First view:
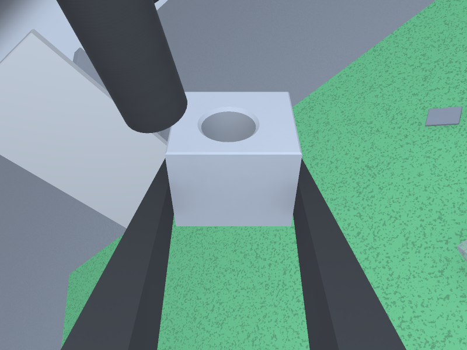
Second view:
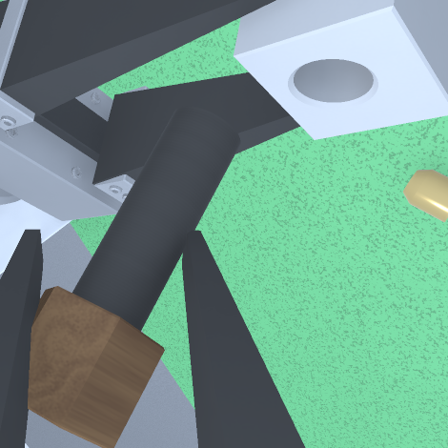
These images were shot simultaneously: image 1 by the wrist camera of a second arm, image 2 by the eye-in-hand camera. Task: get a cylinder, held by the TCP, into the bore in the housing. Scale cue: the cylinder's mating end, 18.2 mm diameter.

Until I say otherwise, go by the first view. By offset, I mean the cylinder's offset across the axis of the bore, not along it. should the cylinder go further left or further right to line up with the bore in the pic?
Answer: further right
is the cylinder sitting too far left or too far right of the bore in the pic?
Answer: too far left
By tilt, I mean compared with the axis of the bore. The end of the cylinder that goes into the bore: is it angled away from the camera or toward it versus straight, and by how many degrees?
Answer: Away from the camera, 13°
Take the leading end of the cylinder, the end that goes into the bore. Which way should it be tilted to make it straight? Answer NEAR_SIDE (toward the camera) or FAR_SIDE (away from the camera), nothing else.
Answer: NEAR_SIDE
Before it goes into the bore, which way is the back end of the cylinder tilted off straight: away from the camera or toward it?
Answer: The back end is tilted 13° toward the camera.
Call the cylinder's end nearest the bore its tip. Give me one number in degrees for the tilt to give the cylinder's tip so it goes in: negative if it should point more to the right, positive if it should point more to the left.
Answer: +10°
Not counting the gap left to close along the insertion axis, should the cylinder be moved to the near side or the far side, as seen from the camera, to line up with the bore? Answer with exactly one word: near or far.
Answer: far
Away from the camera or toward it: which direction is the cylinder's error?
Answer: Toward the camera.
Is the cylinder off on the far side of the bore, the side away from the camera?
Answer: No
